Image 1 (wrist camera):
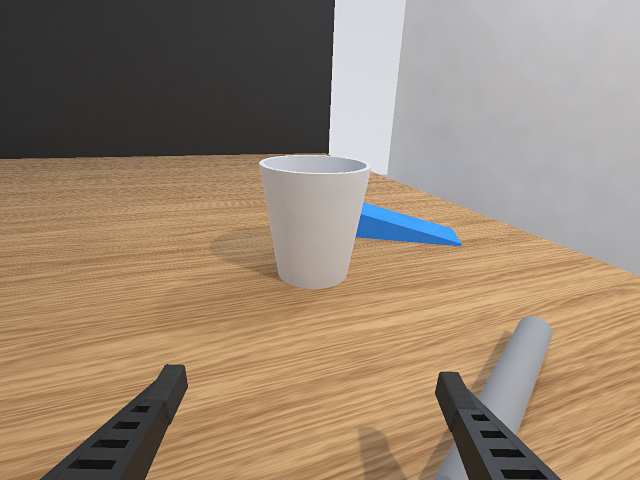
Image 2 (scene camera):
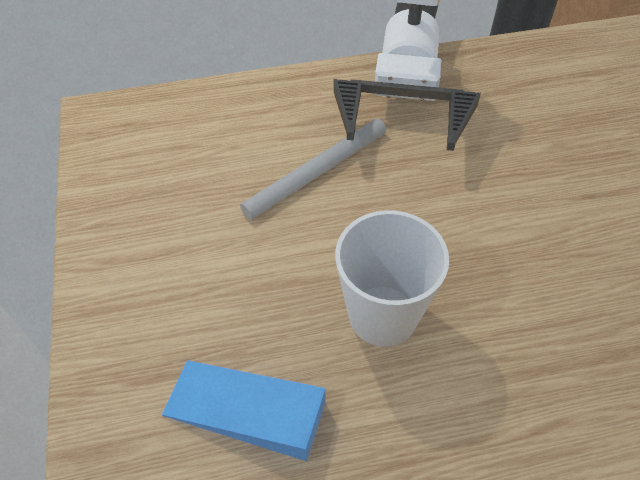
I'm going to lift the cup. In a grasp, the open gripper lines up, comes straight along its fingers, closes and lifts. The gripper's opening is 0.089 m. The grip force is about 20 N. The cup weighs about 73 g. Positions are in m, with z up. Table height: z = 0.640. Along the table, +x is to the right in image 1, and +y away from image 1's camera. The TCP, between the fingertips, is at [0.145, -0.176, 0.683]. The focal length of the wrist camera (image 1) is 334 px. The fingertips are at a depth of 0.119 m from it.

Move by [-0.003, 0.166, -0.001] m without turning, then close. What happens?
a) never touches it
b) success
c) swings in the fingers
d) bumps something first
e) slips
b

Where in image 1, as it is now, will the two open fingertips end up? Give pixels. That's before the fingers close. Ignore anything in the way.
[258, 222] and [366, 226]

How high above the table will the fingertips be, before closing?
0.042 m

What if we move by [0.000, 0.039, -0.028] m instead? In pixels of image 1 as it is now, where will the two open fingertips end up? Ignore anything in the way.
[222, 359] and [402, 364]

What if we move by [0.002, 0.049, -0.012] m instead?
[230, 320] and [406, 325]
